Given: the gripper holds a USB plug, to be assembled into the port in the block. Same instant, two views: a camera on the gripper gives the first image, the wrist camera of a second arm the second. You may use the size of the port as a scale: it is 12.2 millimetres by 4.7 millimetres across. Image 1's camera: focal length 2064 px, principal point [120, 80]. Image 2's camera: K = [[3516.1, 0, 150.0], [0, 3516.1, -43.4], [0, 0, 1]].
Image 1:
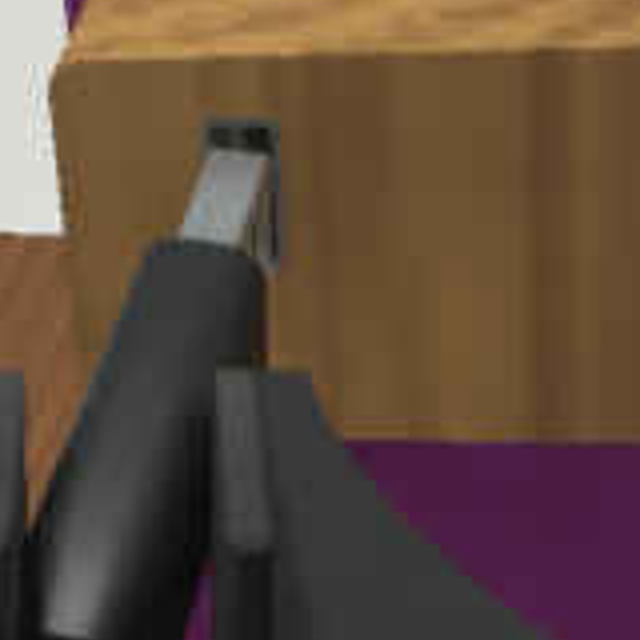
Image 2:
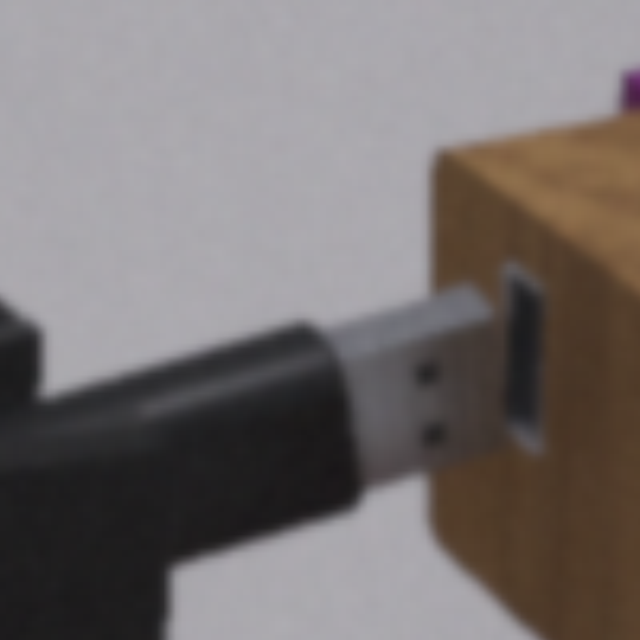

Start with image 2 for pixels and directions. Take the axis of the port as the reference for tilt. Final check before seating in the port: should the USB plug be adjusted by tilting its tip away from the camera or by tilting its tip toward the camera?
It should be adjusted by tilting its tip 11.0° away from the camera.

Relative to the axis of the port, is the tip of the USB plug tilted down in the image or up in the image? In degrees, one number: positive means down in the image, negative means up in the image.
-4.5

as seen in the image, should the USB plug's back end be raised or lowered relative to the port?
it should be raised.

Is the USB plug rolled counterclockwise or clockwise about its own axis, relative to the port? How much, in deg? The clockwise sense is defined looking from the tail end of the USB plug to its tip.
clockwise, 5.1°

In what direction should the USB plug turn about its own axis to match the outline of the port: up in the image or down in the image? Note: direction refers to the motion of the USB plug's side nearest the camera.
up

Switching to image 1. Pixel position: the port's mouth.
[244, 198]

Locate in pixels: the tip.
[241, 214]

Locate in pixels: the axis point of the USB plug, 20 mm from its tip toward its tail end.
[179, 387]

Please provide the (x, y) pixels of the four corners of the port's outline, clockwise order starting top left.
[207, 126], [269, 125], [279, 268], [219, 268]

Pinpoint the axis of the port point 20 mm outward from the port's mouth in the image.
[216, 328]

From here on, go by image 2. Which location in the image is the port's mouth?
[523, 357]

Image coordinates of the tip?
[492, 365]

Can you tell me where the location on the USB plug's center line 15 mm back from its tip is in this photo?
[297, 425]

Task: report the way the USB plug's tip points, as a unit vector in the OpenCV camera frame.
[0.94, -0.26, 0.21]

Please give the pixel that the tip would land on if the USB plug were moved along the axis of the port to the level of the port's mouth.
[523, 359]

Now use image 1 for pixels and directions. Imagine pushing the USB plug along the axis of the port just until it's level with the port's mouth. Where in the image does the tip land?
[244, 199]

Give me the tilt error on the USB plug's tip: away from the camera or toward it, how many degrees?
Toward the camera, 10.9°

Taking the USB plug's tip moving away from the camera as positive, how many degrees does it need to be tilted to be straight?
10.9°
